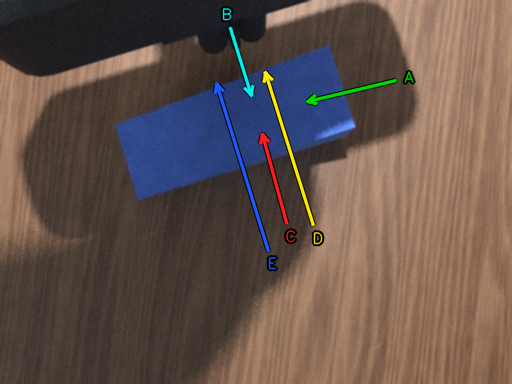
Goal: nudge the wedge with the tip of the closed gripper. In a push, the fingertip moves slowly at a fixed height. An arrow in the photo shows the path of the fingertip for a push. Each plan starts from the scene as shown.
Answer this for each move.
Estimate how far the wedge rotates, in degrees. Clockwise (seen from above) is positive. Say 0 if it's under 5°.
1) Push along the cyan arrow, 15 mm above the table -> 0
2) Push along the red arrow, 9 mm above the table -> 0
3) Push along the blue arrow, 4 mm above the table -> 43
